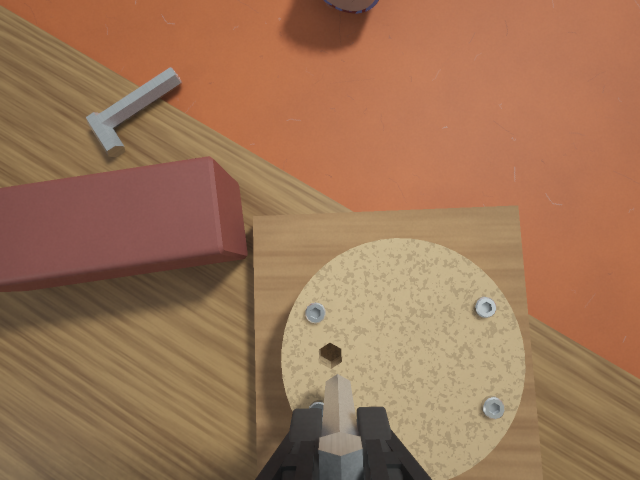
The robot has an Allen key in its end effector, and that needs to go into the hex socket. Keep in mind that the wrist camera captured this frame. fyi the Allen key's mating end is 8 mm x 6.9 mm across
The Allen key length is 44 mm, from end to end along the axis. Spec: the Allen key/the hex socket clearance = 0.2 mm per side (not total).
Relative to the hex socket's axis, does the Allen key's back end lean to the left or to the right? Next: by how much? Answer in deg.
0°
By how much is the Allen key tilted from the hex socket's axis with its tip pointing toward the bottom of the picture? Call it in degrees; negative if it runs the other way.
0
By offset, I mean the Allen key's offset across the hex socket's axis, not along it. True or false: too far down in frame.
True
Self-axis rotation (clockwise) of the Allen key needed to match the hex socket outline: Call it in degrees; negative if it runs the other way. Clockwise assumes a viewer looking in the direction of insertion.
0
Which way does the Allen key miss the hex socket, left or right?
right
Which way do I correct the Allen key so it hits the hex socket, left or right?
left
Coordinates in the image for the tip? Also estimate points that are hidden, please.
(338, 387)
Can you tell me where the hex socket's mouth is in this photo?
(330, 355)
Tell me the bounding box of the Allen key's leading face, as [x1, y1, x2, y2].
[327, 376, 348, 399]
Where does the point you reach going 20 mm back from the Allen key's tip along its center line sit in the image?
(339, 417)
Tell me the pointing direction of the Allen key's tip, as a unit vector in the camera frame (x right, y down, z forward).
[0.03, 0.09, 1.00]
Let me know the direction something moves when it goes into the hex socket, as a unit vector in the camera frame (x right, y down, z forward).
[0.03, 0.09, 1.00]
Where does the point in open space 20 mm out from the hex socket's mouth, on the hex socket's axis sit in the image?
(329, 373)
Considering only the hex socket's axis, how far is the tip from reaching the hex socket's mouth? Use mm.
Can't tell exactly from nearly end-on: probably 6 to 19 mm. A look from the side would help.
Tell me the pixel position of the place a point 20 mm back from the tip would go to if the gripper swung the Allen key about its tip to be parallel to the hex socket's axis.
(339, 417)
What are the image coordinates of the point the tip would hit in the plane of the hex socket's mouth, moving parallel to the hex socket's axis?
(337, 375)
